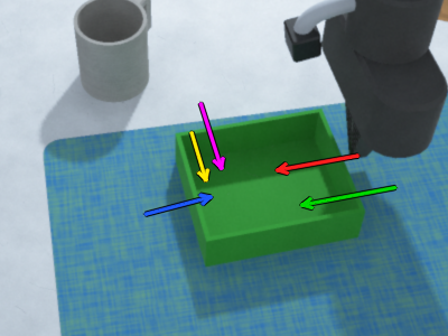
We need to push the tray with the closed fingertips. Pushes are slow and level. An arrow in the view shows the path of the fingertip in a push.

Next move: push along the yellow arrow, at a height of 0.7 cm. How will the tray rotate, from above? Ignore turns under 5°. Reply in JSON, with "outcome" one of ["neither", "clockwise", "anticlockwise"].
{"outcome": "anticlockwise"}
